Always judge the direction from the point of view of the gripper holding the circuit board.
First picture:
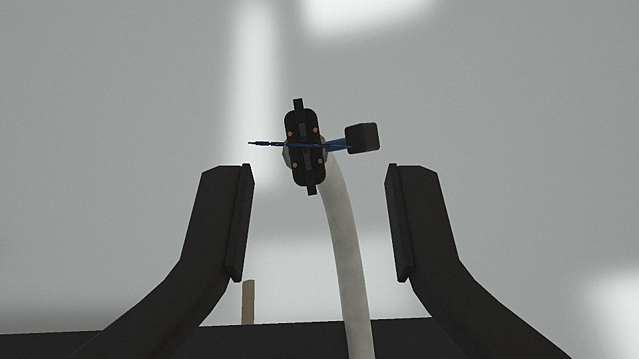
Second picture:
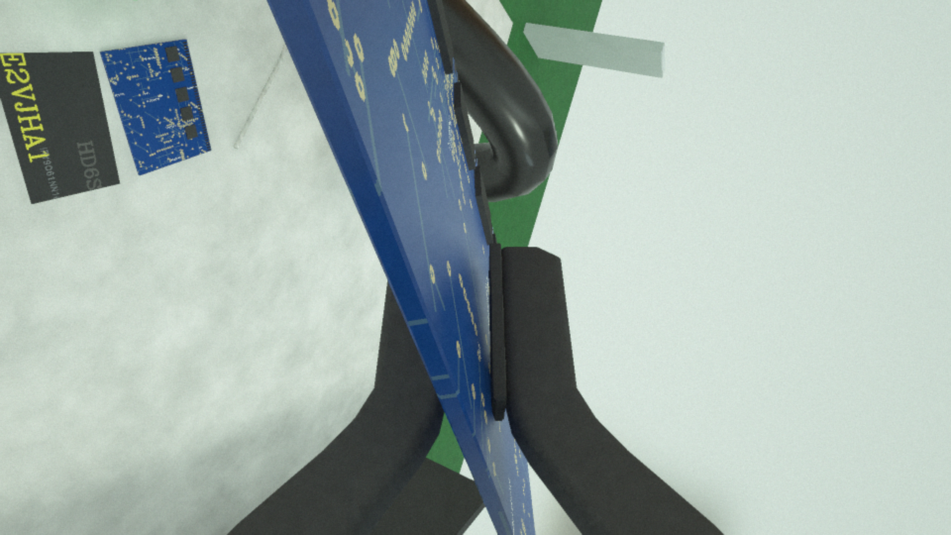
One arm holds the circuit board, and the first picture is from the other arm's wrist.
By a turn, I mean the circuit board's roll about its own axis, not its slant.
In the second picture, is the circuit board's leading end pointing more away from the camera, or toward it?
away

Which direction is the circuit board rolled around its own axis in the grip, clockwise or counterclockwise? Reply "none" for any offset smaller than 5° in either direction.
counterclockwise

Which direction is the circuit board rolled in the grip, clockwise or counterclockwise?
counterclockwise
